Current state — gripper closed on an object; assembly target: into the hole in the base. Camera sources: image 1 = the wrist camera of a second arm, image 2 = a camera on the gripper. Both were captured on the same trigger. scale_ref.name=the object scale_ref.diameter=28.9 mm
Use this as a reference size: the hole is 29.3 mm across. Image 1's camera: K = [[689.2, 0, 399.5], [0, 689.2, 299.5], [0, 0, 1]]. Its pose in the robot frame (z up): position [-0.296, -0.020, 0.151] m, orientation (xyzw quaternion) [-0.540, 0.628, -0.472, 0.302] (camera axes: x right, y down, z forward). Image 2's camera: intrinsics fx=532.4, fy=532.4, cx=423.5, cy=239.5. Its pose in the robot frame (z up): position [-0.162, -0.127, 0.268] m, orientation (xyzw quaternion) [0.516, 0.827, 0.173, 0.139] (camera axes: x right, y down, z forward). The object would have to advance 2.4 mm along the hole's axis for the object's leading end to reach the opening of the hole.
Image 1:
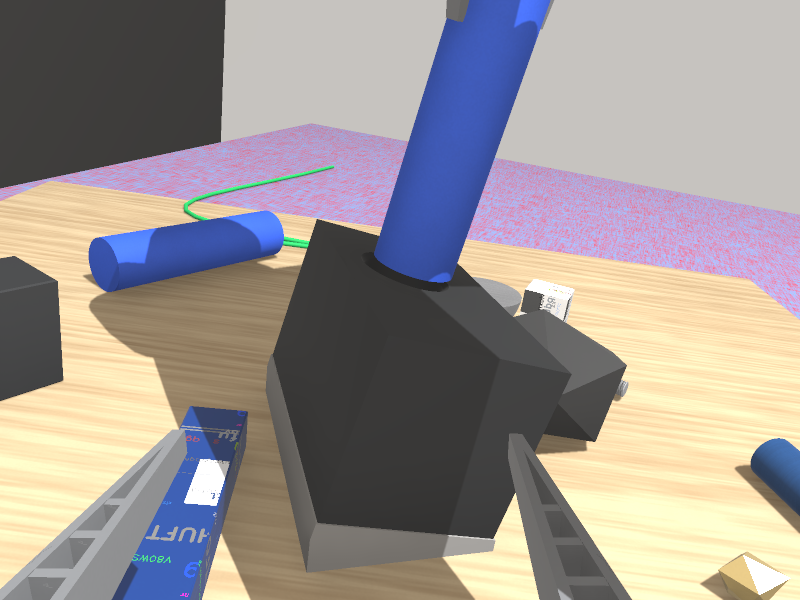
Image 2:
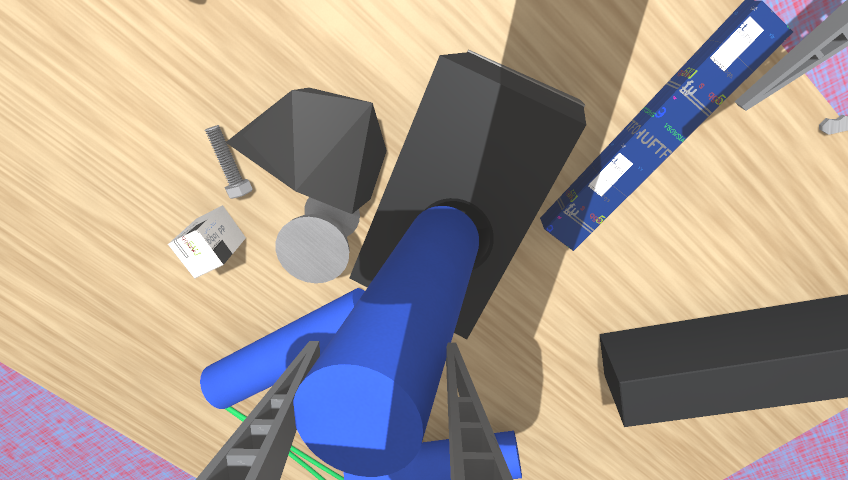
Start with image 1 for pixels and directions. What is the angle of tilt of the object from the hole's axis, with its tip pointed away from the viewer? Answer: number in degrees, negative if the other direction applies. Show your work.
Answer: If it were straight, the object would be seen about 76° from end-on
It's seen about 74° from end-on
Its rear end leans 76 - 74 = 2° toward the viewer, so its tip points away from the viewer
=> 2
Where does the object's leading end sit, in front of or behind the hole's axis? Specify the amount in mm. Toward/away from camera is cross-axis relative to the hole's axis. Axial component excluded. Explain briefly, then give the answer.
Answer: Image 1: tip at [413, 264], hole at [405, 271]
Image 2: tip at [443, 239], hole at [454, 236]
Let g be the gap along the axis, d the offset away from image 1's camera, and s the offset to the right in image 1
s ≈ 1.9 mm
In image 1 it looks 3.1 mm out along the axis: 0.97 g + 0.25 d = 3.1
In image 2 it looks 3.3 mm out along the axis: 0.39 g + 0.87 d - 0.3 s = 3.3
Solving: g = 2.3 mm, d = 3.4 mm
=> behind, 3.4 mm
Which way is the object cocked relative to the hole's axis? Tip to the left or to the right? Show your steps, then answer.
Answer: Tip at [413, 264]
50 mm back along its center line: [459, 125]
If it were straight, that would be at [465, 127]
The difference has a component of 6.0 px to the left
At about 3.03 px/mm, that's 6.0 / 3.03 = 2.0 mm
Its rear end leans asin(2.0 / 50) = 2° that way, so its tip points to the right
=> right
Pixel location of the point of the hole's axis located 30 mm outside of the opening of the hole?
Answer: [435, 190]
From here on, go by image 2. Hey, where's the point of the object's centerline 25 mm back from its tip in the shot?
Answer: [432, 263]
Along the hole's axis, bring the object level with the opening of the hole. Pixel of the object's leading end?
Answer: [445, 237]
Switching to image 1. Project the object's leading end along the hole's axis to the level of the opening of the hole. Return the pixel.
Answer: [411, 270]
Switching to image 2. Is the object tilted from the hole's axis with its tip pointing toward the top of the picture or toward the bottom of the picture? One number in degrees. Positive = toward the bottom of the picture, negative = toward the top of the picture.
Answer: 0
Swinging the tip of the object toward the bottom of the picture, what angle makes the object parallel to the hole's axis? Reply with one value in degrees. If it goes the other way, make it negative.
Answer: 0
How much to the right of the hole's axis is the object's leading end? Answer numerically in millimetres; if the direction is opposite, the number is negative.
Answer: -3.7
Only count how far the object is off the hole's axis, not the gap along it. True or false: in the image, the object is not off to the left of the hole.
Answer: False
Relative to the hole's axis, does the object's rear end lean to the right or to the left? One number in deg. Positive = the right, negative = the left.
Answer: 3
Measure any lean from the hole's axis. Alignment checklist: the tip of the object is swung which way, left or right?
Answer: left
